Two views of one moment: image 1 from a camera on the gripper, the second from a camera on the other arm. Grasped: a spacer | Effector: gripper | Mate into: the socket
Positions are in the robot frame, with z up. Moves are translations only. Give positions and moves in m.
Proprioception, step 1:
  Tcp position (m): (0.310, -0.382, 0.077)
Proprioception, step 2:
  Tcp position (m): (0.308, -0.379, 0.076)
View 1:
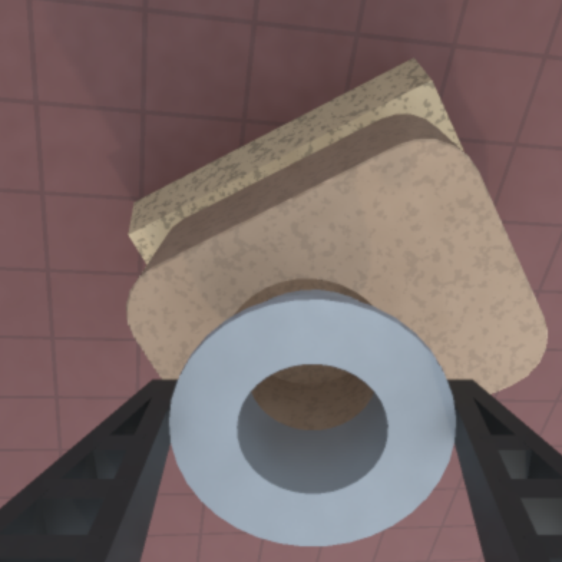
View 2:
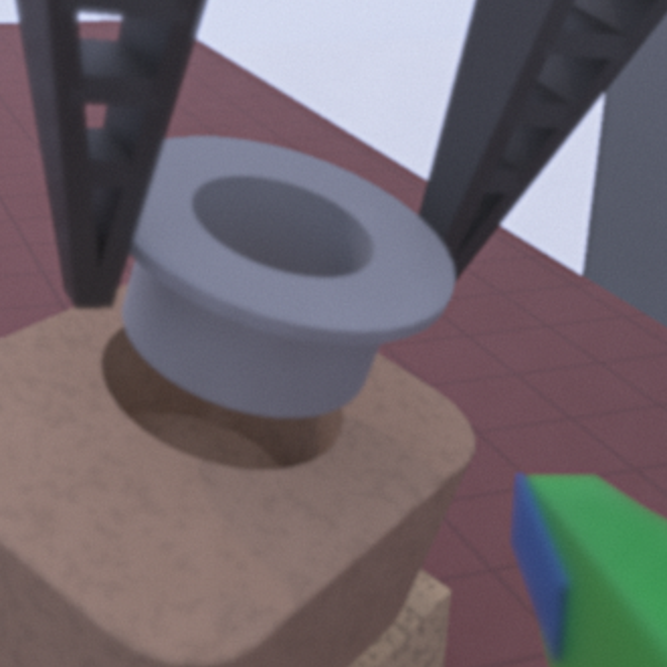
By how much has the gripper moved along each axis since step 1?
(-0.002, 0.003, -0.001)
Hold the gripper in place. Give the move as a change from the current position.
(0.000, 0.000, 0.000)
